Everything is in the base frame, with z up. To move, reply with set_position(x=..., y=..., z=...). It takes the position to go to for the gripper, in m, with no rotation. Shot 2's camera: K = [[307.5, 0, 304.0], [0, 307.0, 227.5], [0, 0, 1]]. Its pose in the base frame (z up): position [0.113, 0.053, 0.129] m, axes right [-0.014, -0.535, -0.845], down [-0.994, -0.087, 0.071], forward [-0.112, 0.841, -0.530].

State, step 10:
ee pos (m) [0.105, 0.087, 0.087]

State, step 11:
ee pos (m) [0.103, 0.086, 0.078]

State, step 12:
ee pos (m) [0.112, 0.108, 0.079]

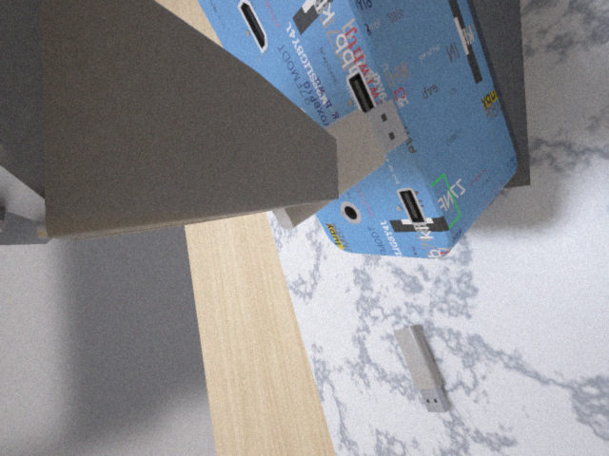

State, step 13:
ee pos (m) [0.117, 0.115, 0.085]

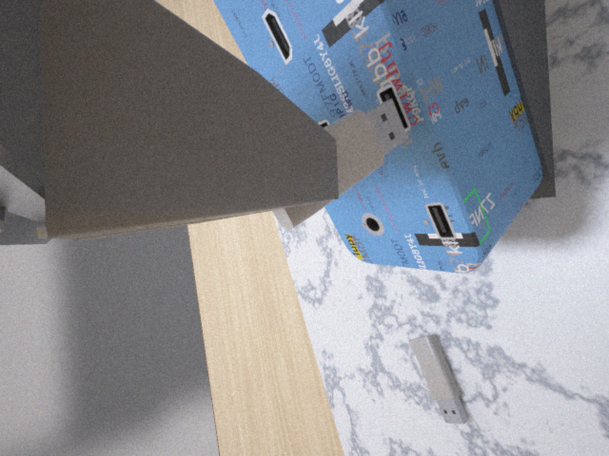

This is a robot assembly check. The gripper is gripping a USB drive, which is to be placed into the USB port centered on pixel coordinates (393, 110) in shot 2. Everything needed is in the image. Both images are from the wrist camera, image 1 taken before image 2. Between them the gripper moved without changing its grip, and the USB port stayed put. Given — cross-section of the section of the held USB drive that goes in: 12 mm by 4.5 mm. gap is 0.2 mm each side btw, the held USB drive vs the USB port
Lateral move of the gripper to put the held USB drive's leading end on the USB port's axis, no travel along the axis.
set_position(x=0.119, y=0.118, z=0.086)
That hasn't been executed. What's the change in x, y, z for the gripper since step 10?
[0.012, 0.028, -0.002]
